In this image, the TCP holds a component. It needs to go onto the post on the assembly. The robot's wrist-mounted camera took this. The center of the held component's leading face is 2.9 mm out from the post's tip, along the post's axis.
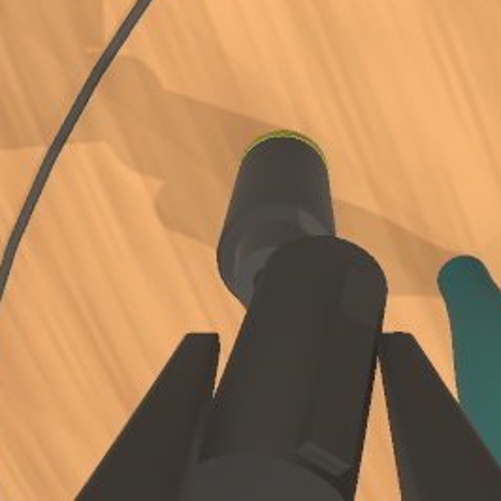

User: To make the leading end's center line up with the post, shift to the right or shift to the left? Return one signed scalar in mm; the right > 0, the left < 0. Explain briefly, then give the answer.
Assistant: Leading end at [324, 286], post at [274, 303]
Gap along the axis ≈ 2.9 mm
Pushed straight on, it lands at [323, 279]
Its miss has a component of 49.0 px to the right
Scale that way ≈ 6.57 px/mm
Offset = 49.0 / 6.57 = 7.5 mm
=> -7.5
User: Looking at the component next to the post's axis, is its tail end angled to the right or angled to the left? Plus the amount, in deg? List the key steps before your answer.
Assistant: Leading end at [324, 286]
30 mm back along its center line: [286, 427]
If it were straight, that would be at [331, 382]
The difference has a component of 44.3 px to the left
At about 8.51 px/mm, that's 44.3 / 8.51 = 5.2 mm
Its tail end leans asin(5.2 / 30) = 10° that way, so its leading end points to the right
=> left, 10°
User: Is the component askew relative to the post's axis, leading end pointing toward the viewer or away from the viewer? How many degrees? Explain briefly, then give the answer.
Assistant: If it were straight, the component would be seen about 23° from end-on
It's seen about 38° from end-on
Its tail end leans 38 - 23 = 15° away from the viewer, so its leading end points toward the viewer
=> toward, 15°
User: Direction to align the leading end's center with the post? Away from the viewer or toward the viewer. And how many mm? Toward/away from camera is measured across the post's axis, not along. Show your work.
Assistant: Leading end at [324, 286], post at [274, 303]
Gap along the axis ≈ 2.9 mm
Pushed straight on, it lands at [323, 279]
Its miss has a component of 24.1 px toward the viewer
Scale that way ≈ 5.89 px/mm
Offset = 24.1 / 5.89 = 4.1 mm
=> away, 4.1 mm
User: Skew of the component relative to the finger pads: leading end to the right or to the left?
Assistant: right
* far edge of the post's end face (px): [274, 316]
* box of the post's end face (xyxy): [260, 290, 289, 316]
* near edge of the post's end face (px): [274, 290]
